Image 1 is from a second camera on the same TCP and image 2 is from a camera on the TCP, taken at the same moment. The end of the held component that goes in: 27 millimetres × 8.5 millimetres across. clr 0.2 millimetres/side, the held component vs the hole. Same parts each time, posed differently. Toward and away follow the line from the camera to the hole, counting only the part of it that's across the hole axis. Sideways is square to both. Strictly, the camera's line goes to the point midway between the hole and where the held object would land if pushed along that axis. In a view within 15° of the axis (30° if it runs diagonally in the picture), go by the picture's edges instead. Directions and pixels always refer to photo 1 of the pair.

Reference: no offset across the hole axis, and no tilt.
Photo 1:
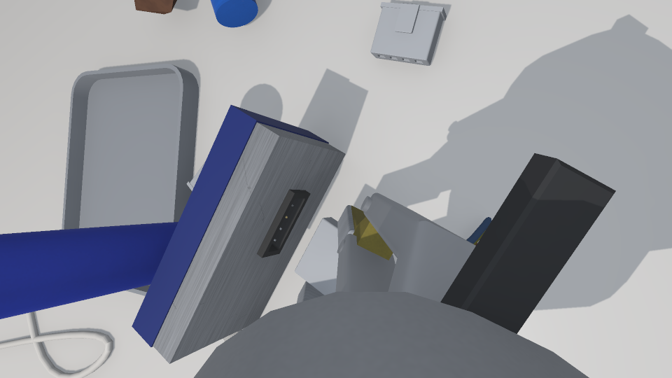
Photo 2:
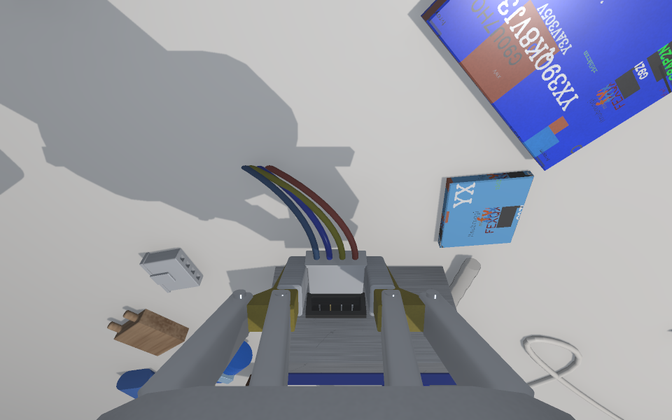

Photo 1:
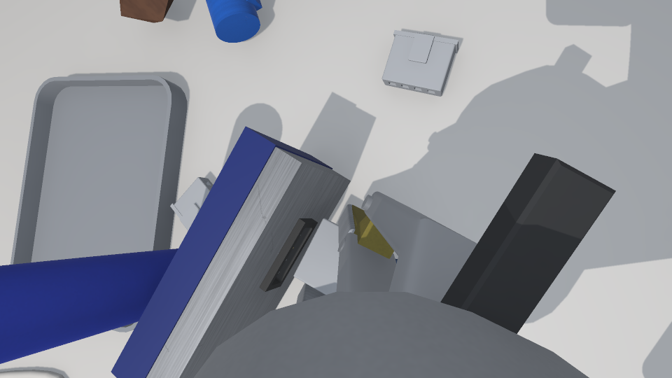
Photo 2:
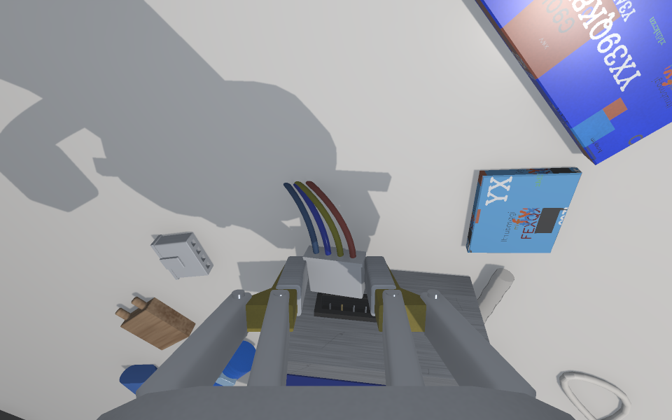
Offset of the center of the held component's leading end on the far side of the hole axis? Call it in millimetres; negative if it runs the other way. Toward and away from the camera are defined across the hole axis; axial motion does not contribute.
4.0
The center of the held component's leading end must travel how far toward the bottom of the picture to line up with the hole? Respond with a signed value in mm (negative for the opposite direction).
7.4
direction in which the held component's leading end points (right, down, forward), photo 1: [-0.87, -0.43, 0.23]

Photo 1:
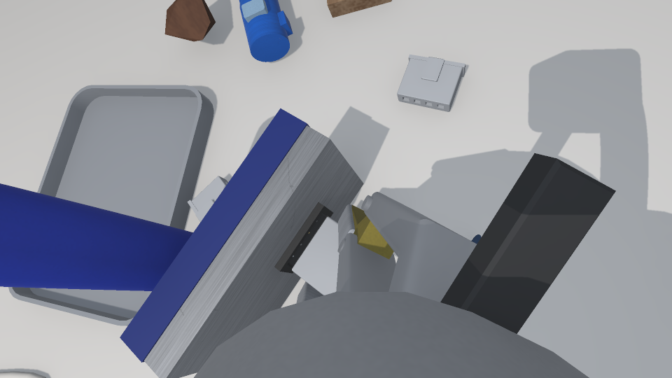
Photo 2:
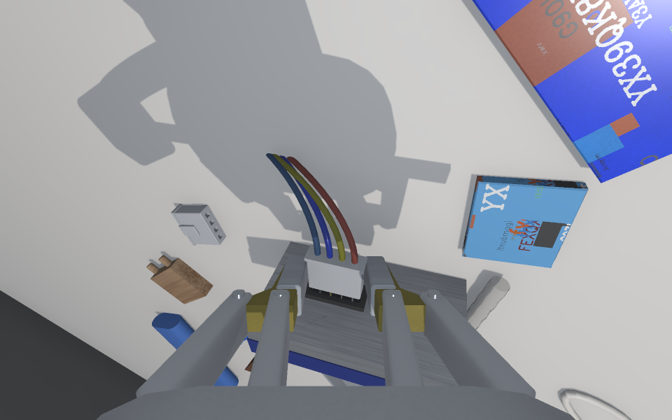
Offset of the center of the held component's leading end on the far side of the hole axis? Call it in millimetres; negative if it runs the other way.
-0.2
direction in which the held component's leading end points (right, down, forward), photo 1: [-0.78, -0.50, 0.38]

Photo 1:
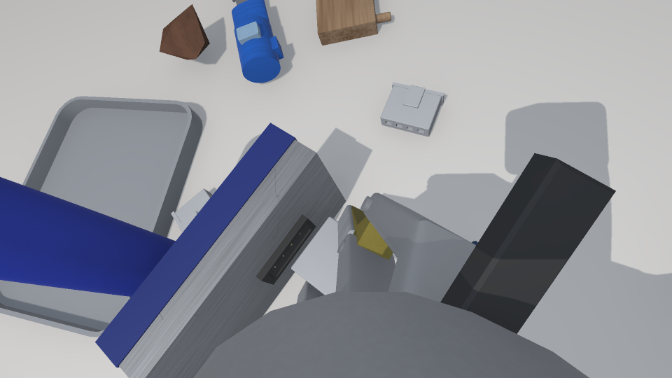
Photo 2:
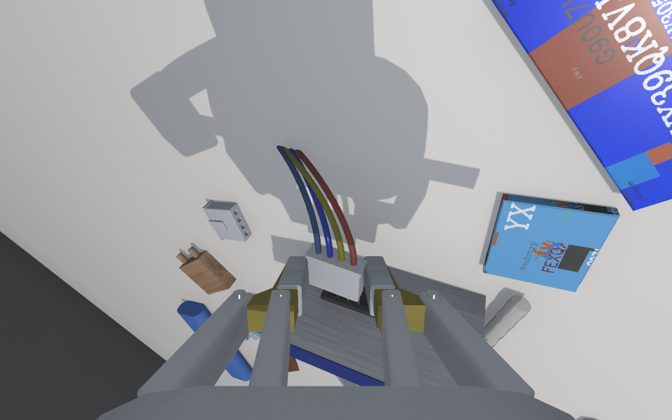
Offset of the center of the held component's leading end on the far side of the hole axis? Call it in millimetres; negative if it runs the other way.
-4.2
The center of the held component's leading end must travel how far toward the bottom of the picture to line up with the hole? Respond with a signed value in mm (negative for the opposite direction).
8.5
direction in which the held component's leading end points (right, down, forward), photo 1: [-0.78, -0.50, 0.38]
